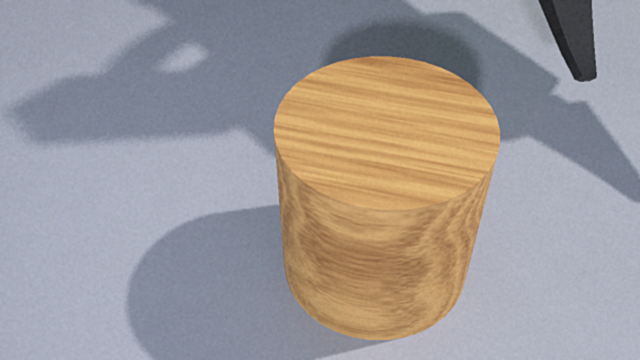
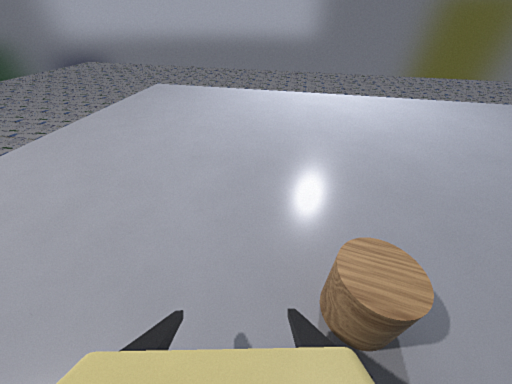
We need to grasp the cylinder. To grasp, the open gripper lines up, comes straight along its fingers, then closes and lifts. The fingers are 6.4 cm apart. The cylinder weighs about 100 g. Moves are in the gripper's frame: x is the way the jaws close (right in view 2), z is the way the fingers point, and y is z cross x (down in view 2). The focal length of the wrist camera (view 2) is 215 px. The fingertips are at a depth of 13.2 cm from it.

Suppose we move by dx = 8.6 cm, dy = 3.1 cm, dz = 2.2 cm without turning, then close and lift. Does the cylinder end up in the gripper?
No.

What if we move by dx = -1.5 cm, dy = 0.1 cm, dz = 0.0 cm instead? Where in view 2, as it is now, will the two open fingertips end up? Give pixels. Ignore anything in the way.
(158, 316) and (262, 314)

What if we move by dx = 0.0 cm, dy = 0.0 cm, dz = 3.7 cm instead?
(198, 287) and (279, 286)

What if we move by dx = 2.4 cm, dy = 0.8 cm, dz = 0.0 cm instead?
(222, 326) and (325, 324)

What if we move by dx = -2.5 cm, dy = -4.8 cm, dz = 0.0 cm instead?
(141, 236) and (246, 235)
